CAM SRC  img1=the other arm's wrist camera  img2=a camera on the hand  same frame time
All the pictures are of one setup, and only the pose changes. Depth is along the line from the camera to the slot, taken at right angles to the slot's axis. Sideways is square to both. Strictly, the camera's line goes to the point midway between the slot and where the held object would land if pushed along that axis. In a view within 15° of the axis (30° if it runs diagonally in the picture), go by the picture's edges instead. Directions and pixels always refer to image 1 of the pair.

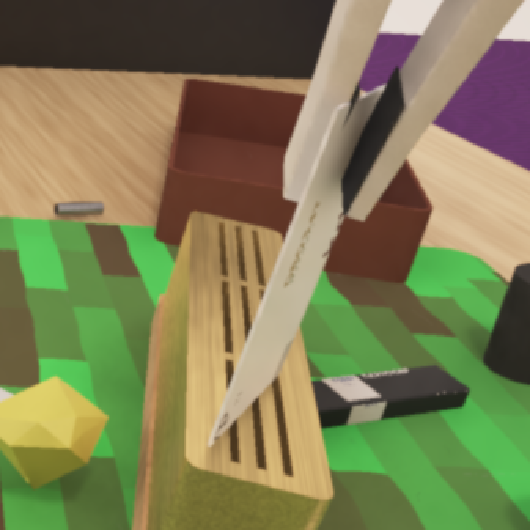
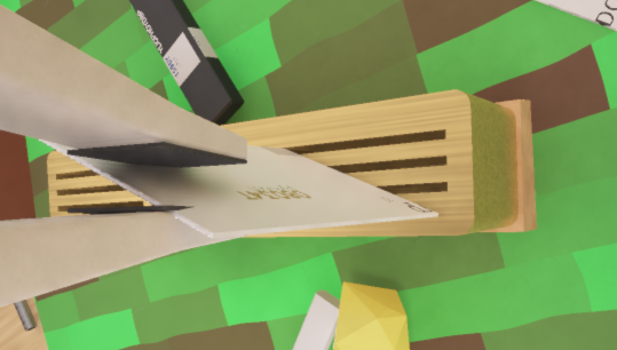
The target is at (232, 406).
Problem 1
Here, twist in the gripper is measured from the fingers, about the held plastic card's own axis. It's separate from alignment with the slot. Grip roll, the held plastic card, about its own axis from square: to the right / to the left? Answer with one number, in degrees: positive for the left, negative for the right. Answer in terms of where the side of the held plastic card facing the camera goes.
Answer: 23.4
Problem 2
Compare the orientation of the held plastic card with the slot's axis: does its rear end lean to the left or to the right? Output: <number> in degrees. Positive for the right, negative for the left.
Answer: 0.0
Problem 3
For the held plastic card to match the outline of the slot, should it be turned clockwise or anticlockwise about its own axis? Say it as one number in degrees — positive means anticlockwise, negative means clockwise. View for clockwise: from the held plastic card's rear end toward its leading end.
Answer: 23.5
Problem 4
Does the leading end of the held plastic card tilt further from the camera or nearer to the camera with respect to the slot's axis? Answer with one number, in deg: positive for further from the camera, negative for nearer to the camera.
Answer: 0.0
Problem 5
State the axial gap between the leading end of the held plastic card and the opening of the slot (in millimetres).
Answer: 1.2 mm

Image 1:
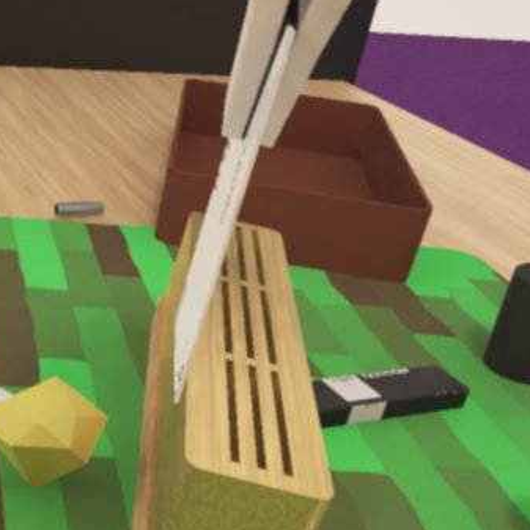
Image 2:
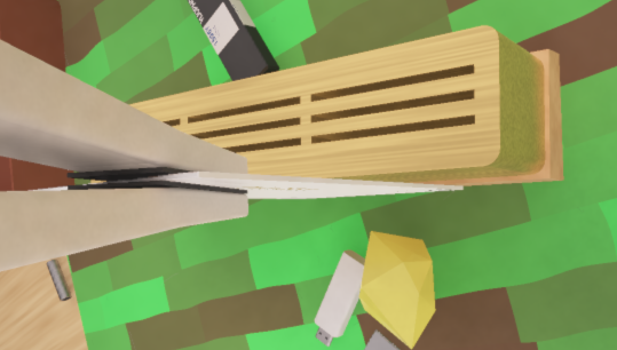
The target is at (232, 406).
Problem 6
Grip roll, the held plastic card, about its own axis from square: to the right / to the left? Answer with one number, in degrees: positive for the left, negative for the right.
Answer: 0.0
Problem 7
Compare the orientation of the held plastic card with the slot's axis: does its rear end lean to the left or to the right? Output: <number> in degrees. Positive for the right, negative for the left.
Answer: -1.5
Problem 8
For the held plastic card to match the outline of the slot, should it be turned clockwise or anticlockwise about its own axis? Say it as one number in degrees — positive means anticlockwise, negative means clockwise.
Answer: -0.1
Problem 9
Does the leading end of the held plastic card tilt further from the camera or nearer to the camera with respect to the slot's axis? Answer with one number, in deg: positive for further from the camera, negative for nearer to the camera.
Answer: -2.5
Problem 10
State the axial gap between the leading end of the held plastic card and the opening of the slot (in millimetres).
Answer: 12.3 mm

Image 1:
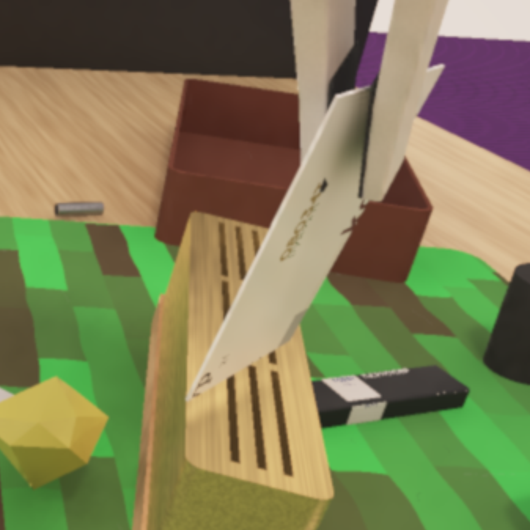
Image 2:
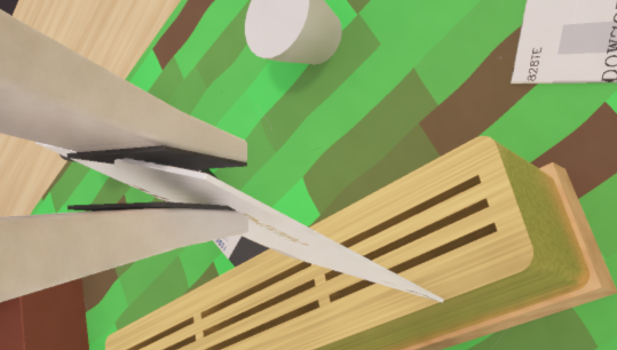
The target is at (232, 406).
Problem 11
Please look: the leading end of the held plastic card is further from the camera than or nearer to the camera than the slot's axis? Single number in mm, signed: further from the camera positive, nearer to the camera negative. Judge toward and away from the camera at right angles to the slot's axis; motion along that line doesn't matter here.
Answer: 11.9
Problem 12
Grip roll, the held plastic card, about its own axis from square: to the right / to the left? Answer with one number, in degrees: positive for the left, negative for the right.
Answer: 12.2
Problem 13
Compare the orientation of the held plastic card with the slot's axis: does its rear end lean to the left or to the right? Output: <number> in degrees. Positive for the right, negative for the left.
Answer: 5.9
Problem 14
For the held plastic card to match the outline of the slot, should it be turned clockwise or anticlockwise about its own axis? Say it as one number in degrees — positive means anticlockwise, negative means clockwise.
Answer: 33.5
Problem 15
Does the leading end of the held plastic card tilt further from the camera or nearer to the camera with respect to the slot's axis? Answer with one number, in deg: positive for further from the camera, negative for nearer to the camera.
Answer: 6.8
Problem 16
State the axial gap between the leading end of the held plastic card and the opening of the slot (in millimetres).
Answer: 5.8 mm

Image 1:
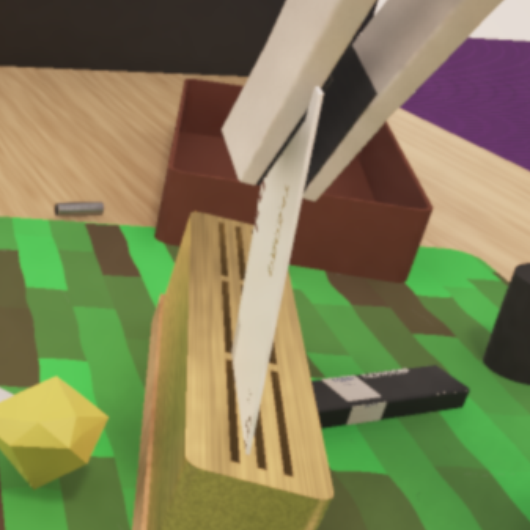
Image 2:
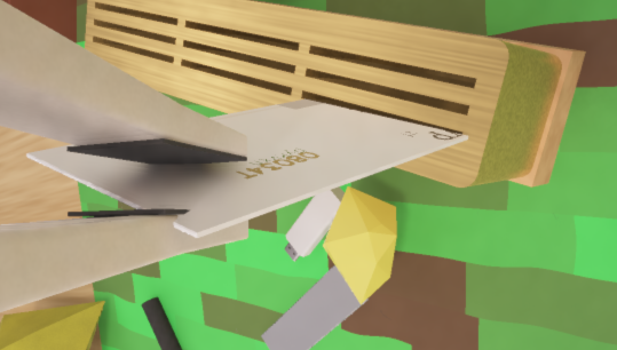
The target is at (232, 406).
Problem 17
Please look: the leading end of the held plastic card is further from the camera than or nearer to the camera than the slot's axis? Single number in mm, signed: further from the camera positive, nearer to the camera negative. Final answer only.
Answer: -5.1
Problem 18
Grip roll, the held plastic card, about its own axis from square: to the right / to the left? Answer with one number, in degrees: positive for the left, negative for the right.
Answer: 18.7
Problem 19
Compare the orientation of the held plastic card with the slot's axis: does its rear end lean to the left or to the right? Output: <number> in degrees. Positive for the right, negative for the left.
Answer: -9.0
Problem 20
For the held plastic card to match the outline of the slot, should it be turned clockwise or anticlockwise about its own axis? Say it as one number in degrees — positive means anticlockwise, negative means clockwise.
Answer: -2.0
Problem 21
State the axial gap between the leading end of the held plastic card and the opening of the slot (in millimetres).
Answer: 5.4 mm

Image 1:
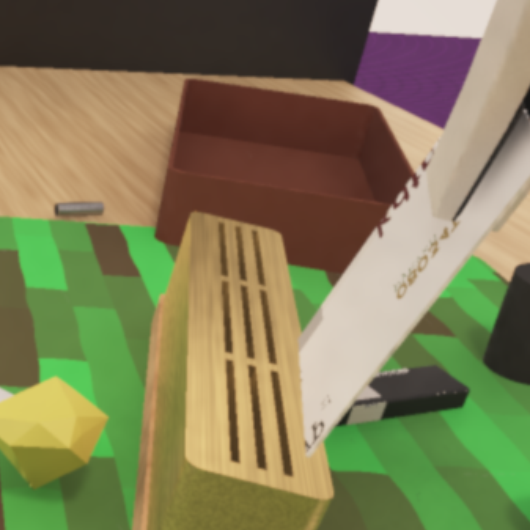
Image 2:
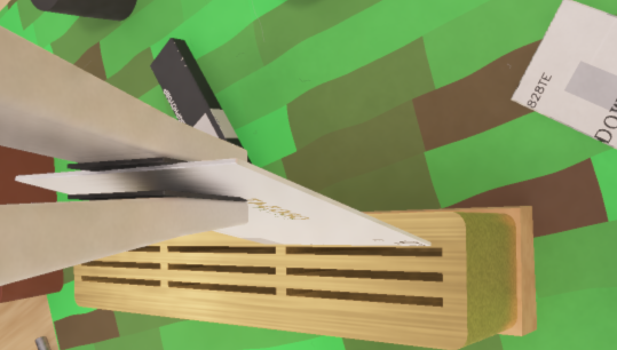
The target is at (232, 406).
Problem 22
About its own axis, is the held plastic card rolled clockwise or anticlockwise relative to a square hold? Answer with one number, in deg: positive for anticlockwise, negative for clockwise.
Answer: -0.6
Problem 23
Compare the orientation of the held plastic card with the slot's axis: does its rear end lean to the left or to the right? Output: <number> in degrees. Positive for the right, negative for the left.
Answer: 11.2
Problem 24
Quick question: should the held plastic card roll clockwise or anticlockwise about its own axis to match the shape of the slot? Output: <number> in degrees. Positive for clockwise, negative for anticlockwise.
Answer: 0.0
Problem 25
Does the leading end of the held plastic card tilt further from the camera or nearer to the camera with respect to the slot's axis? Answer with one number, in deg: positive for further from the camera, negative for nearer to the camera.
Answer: 4.1
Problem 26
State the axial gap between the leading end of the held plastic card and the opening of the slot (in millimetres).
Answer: 9.5 mm
